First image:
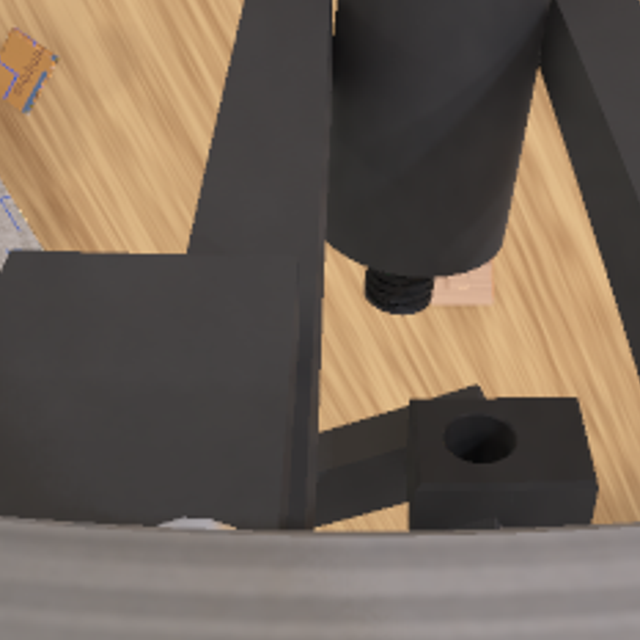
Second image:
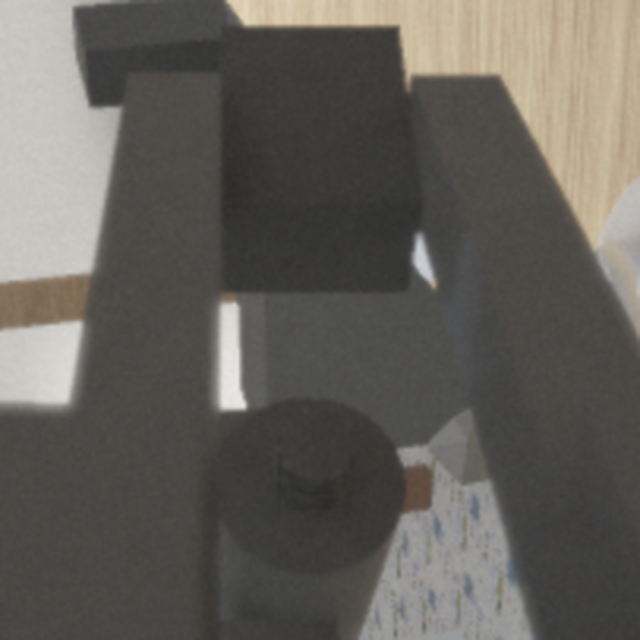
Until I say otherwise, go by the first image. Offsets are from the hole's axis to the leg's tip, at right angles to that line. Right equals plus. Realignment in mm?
14 mm

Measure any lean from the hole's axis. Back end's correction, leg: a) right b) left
b

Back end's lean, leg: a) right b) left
a

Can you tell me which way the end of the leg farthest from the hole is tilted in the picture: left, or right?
Right
